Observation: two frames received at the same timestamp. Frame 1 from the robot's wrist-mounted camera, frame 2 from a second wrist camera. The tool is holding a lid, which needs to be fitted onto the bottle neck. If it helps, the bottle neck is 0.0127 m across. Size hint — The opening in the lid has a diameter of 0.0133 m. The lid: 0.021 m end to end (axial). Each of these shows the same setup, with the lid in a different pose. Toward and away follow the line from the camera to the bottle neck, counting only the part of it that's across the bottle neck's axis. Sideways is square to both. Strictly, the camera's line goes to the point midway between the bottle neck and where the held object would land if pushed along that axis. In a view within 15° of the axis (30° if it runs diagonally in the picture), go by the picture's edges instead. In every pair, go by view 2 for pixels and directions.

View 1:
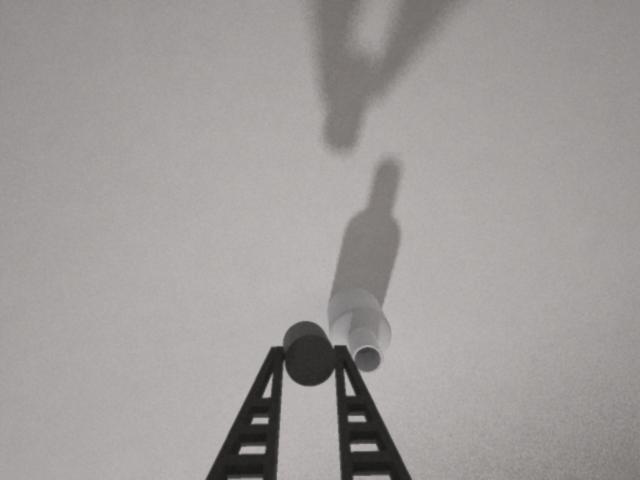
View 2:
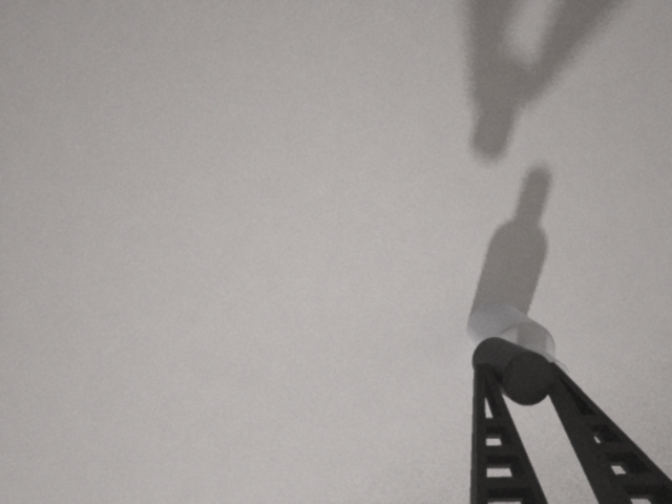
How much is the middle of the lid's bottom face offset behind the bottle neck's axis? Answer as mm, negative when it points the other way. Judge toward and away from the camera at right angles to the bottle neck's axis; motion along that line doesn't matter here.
-24.0
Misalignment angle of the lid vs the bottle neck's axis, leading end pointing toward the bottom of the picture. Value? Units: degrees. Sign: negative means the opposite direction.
10
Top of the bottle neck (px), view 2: [552, 377]
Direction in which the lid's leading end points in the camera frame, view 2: [-0.12, -0.01, 0.99]

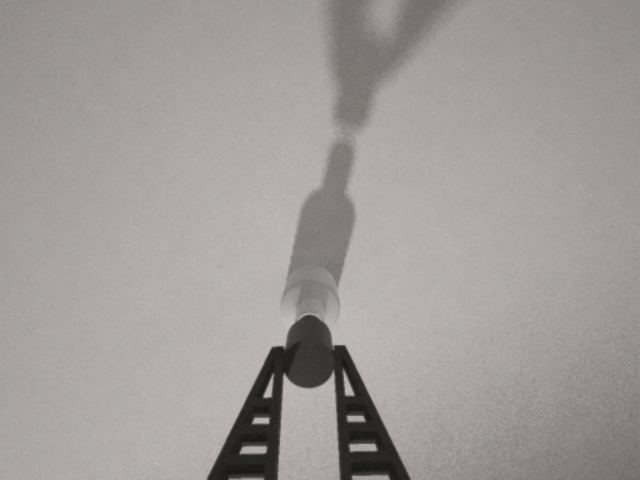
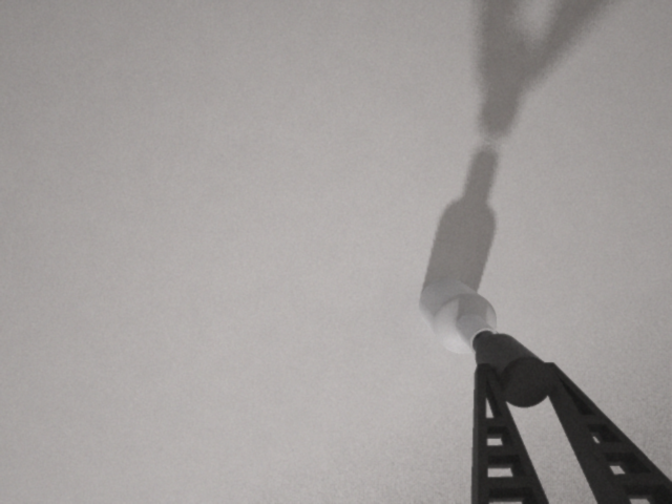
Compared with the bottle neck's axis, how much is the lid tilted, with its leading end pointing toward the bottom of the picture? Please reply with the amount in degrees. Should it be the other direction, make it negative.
0
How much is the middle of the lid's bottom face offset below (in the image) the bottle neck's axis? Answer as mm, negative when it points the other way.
0.0
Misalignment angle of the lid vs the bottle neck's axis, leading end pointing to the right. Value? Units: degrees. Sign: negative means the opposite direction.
0
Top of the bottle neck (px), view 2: [485, 343]
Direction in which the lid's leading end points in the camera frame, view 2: [-0.02, -0.15, 0.99]

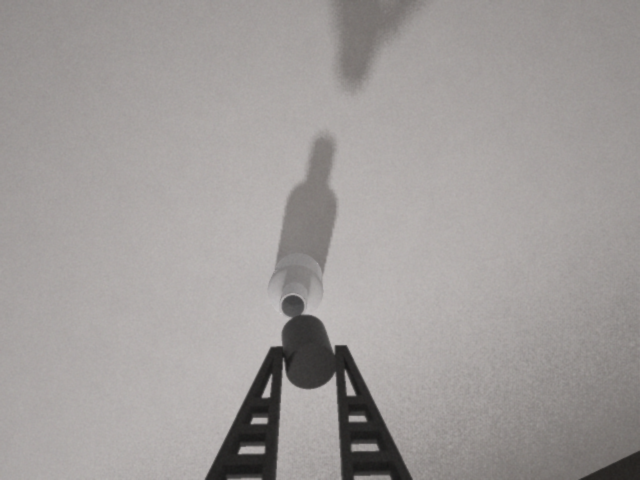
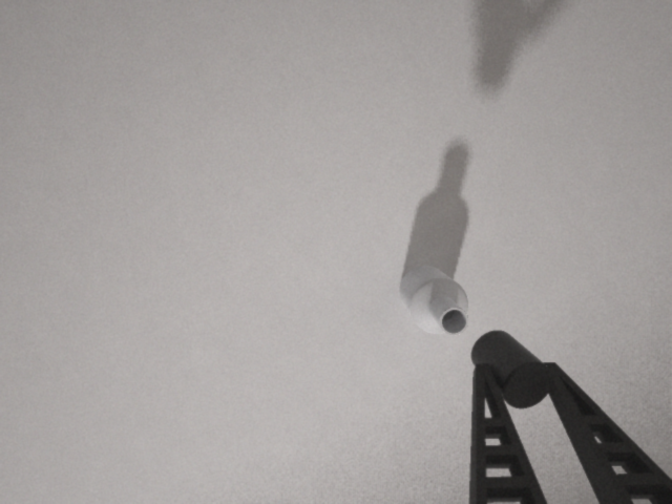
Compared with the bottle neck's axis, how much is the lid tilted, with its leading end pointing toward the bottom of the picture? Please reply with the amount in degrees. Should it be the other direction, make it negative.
-8
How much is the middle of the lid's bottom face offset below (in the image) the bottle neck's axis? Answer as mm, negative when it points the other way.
1.9
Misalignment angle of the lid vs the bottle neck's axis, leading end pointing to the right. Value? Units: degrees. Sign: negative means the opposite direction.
-8
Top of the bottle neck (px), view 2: [454, 321]
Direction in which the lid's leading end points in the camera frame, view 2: [-0.16, -0.28, 0.95]

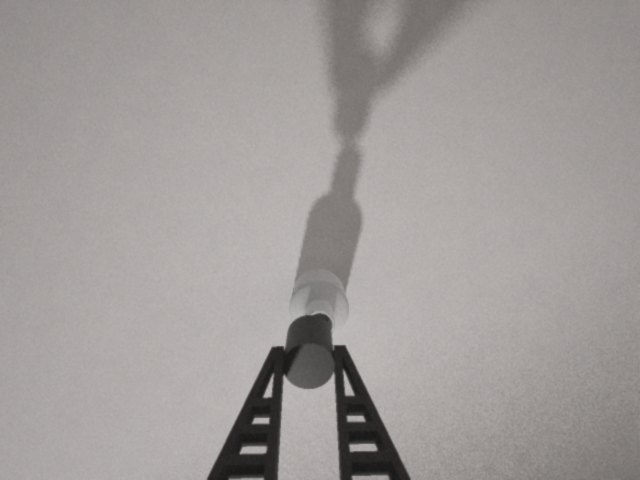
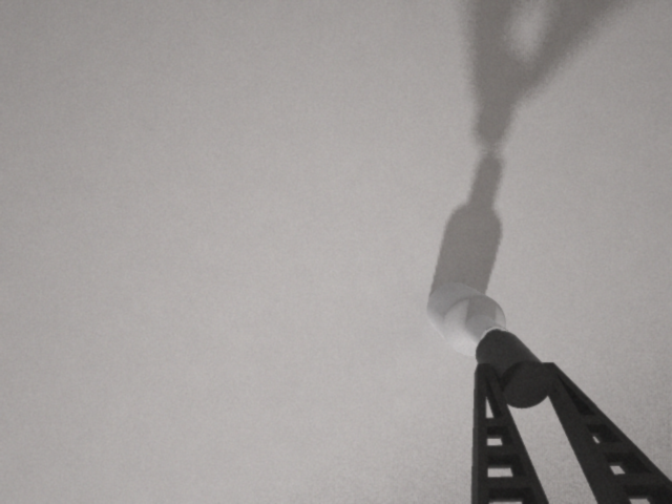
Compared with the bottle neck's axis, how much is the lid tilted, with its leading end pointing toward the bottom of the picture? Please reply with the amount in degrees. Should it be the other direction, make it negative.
-9
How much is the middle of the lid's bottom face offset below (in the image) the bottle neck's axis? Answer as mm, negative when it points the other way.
-0.2
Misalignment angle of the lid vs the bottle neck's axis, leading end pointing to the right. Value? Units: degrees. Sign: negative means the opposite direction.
0
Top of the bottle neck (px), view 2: [496, 341]
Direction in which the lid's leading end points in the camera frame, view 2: [-0.01, -0.25, 0.97]

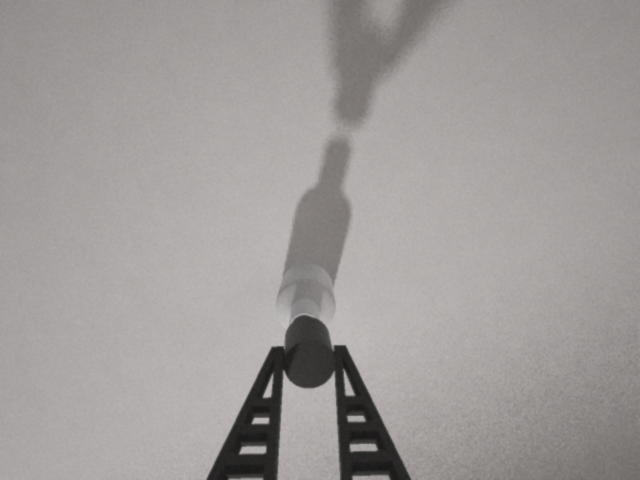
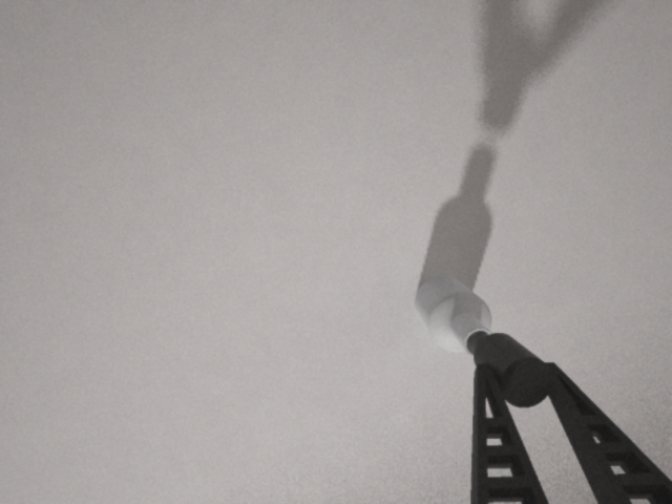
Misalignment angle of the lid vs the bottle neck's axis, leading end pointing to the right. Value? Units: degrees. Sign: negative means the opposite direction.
-2
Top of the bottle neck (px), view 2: [479, 343]
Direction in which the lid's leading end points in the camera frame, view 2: [-0.07, -0.17, 0.98]

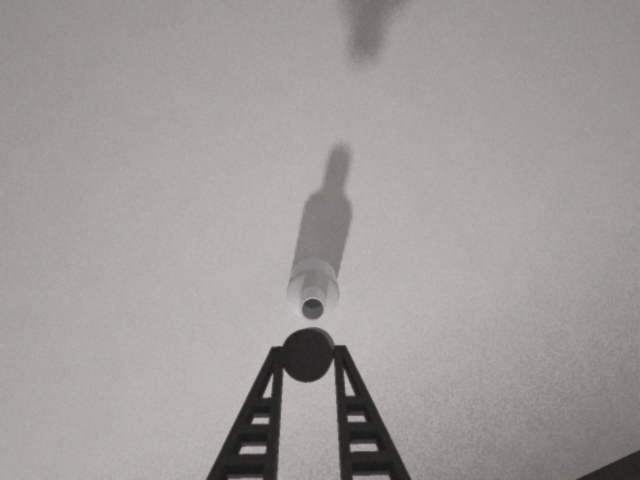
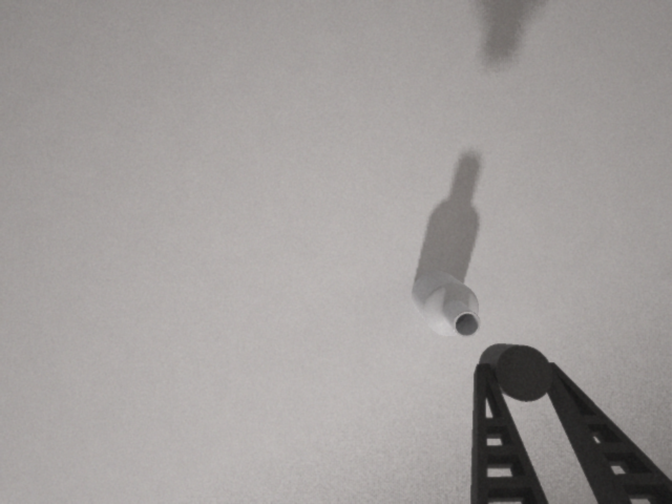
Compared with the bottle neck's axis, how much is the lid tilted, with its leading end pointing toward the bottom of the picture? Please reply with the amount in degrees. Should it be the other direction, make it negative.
20
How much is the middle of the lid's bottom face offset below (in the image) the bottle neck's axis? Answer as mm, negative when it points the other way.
3.1
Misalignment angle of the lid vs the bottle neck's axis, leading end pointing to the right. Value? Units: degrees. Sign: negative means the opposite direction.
6
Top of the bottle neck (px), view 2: [466, 324]
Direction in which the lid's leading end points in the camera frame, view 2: [0.09, 0.19, 0.98]
